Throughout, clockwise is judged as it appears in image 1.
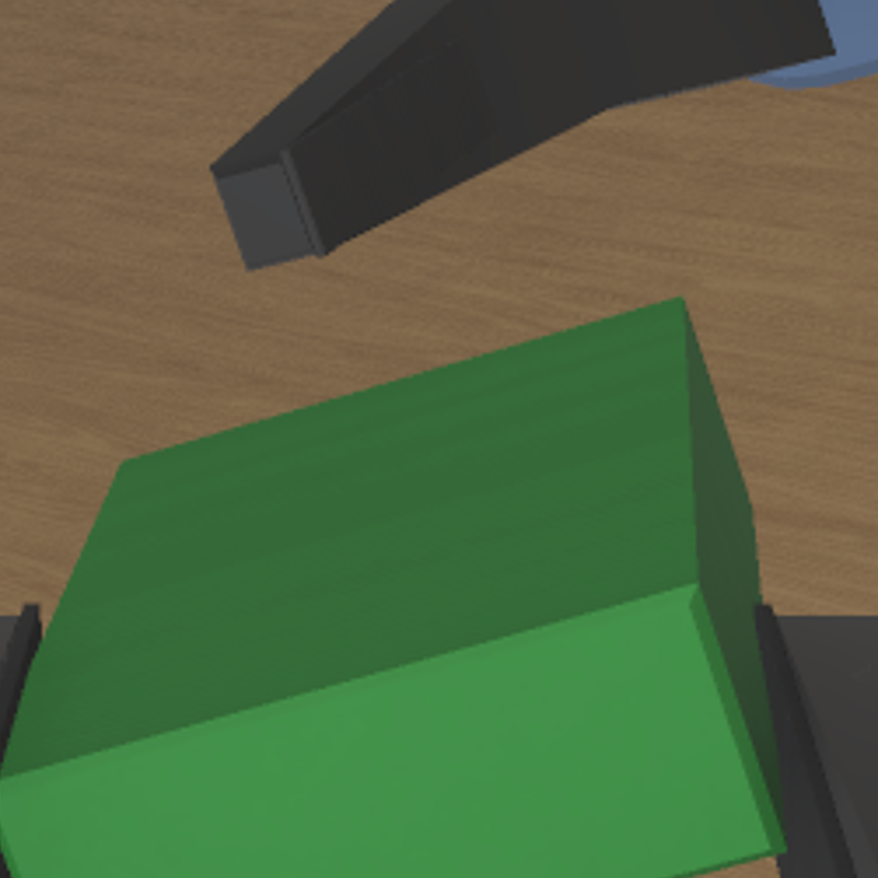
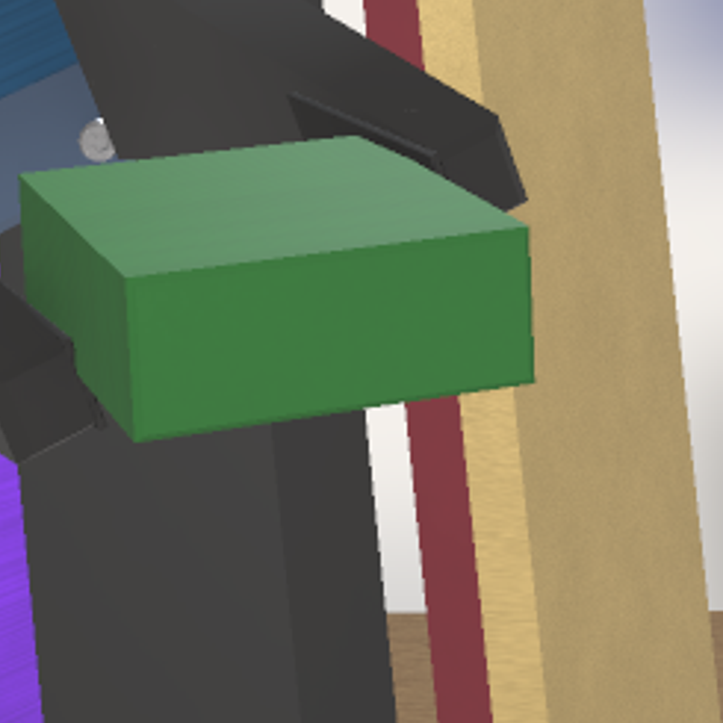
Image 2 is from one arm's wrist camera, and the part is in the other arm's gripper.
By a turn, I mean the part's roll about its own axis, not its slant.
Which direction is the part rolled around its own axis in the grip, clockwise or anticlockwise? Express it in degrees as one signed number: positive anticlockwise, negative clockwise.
19
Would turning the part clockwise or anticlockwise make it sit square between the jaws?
Clockwise
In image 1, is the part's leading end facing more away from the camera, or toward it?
Away
